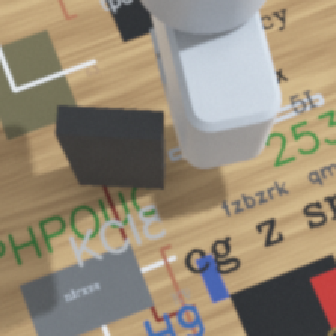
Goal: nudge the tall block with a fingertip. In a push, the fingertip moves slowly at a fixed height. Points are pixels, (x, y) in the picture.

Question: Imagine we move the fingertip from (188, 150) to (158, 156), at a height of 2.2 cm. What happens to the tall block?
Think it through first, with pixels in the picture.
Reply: In the picture, it goes mostly left.
The center of mass is at (116, 152). Projected to the push's height, it's at (119, 164).
The push's line passes through the center of mass.
Pushing left, through the center of mass, slides it with almost no turn.
Answer: It slides along with almost no turn.
